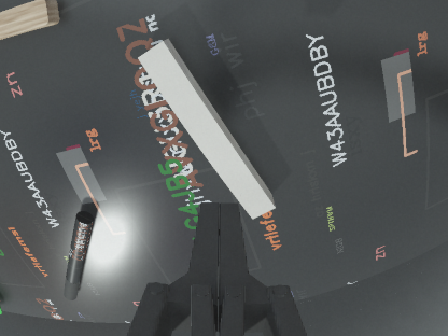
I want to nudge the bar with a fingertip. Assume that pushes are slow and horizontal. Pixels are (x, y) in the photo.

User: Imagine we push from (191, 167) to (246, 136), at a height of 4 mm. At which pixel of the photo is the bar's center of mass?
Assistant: (212, 136)

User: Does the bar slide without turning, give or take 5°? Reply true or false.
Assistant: false
